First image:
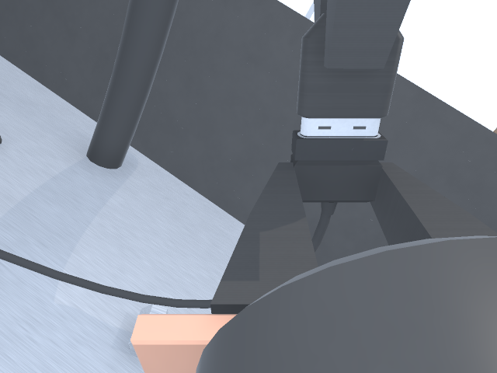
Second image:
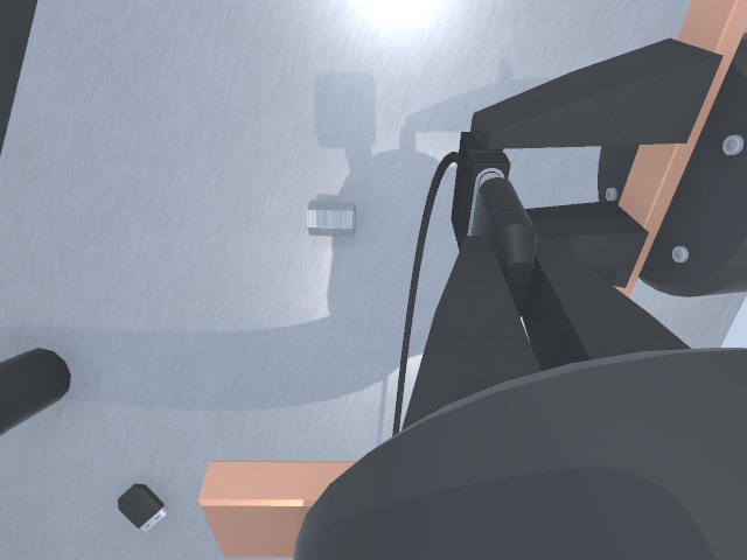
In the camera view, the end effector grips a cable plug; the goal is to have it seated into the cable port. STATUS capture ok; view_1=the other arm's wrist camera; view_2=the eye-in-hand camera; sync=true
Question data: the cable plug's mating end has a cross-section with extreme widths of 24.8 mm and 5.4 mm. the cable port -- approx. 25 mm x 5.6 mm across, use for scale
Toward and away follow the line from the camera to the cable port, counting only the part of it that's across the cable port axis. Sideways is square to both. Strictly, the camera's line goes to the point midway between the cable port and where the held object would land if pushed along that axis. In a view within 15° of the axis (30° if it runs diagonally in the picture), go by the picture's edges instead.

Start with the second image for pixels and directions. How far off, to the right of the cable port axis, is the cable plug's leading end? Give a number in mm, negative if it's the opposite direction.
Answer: 0.0
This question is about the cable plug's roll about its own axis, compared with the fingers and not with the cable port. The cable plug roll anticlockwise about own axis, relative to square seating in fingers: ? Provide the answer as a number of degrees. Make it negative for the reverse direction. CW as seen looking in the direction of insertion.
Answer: 0.0
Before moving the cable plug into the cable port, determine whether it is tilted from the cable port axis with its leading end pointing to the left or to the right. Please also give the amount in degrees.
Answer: 0.3° right
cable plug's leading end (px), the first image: (338, 133)
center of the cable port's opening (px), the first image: (338, 134)
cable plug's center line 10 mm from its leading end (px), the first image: (343, 102)
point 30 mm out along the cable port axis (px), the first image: (353, 31)
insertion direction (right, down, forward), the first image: [0.00, 0.88, 0.48]
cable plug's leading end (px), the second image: (484, 215)
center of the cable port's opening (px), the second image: (484, 214)
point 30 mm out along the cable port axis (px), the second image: (510, 283)
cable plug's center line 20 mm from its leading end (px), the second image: (499, 257)
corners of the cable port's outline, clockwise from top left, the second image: (480, 171), (502, 172), (487, 252), (468, 252)
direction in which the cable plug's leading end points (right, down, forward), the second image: [0.01, -0.61, 0.79]
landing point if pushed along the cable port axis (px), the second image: (484, 214)
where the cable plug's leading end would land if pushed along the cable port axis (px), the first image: (338, 134)
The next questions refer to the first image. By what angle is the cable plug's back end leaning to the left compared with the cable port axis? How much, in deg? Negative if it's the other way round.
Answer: 0.0
